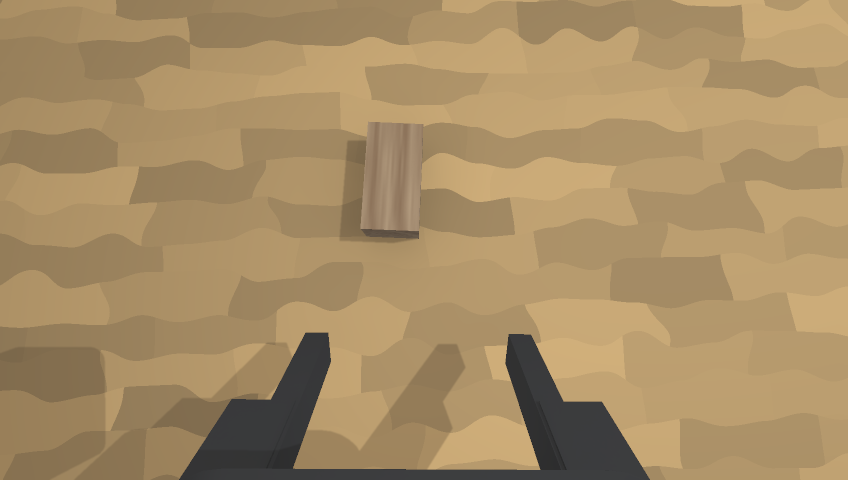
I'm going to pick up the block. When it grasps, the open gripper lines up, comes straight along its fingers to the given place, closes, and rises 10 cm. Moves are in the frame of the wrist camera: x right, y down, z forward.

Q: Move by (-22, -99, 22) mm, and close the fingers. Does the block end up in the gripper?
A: No

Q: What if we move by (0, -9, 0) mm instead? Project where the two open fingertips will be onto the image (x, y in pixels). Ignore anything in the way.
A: (330, 323) and (506, 325)
